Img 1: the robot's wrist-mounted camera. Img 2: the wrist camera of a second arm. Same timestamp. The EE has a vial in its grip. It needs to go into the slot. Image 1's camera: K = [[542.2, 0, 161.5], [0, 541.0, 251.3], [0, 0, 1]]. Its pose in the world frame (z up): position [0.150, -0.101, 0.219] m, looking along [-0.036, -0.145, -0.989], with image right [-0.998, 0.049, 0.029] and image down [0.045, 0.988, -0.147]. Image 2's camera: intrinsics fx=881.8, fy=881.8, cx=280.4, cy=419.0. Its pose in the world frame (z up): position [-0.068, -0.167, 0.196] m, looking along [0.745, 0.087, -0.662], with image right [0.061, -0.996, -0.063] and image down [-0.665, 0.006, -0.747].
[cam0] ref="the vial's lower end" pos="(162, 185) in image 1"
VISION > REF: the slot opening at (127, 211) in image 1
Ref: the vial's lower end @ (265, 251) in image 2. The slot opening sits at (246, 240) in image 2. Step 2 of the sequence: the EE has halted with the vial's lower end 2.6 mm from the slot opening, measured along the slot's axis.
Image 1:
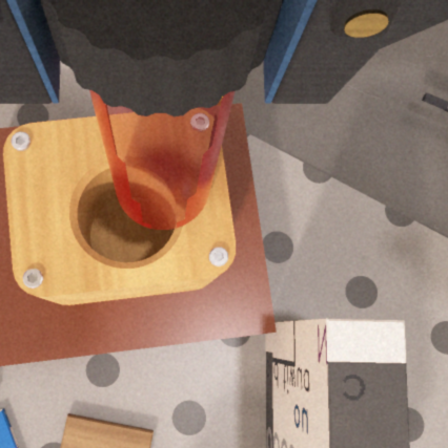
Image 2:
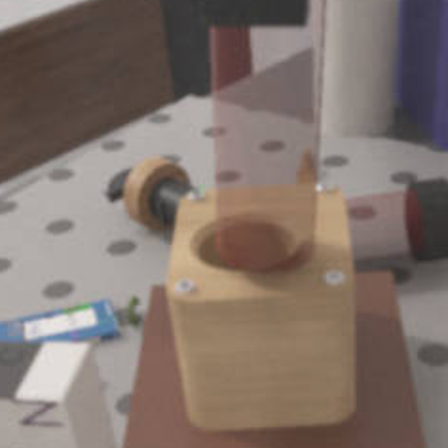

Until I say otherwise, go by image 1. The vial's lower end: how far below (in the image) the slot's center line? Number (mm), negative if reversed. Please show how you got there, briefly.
Leading end at (162, 185), slot at (127, 211)
Gap along the axis ≈ 2.6 mm
Pushed straight in, it lands at (162, 188)
Its miss has a component of 23.9 px toward the top of the picture
Scale that way ≈ 3.41 px/mm
Offset = 23.9 / 3.41 = 7.0 mm
Final answer: -7.0

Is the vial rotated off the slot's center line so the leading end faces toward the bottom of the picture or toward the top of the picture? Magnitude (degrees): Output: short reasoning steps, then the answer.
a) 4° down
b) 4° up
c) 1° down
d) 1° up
Leading end at (162, 185)
50 mm back along its center line: (162, 96)
If it were straight, that would be at (170, 115)
The difference has a component of 19.5 px toward the top of the picture
At about 4.94 px/mm, that's 19.5 / 4.94 = 3.9 mm
Its upper end leans asin(3.9 / 50) = 4° that way, so its leading end points toward the bottom of the picture
Final answer: a

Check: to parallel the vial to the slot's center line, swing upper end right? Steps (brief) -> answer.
Leading end at (162, 185)
50 mm back along its center line: (162, 96)
If it were straight, that would be at (170, 115)
The difference has a component of 8.4 px left
At about 5.21 px/mm, that's 8.4 / 5.21 = 1.6 mm
Its upper end leans asin(1.6 / 50) = 2° that way, so its leading end points right
Final answer: yes
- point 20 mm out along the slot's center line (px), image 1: (124, 193)
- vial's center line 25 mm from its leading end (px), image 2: (266, 165)
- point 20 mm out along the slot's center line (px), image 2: (240, 175)
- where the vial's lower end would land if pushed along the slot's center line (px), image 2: (266, 259)
